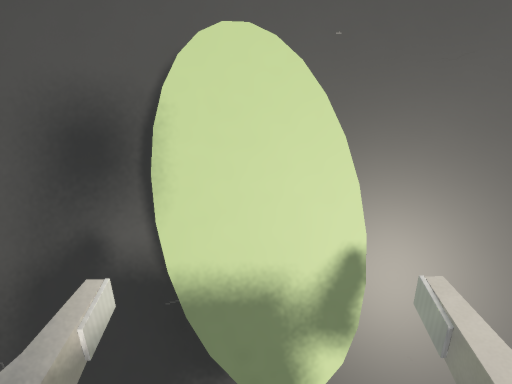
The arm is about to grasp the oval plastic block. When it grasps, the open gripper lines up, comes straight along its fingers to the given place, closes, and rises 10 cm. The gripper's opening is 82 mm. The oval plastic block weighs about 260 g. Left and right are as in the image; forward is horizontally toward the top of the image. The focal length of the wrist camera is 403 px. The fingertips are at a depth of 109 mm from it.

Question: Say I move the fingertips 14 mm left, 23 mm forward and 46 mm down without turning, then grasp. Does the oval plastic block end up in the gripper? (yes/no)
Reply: no

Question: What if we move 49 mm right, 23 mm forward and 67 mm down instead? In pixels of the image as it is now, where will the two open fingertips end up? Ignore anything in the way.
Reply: [281, 213] and [469, 211]

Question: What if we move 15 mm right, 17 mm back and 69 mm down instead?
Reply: [204, 305] and [392, 303]

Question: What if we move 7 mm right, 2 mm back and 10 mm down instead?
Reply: [150, 292] and [427, 289]

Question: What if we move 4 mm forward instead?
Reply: [113, 277] and [415, 274]

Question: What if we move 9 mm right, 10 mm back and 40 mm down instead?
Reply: [177, 301] and [399, 299]
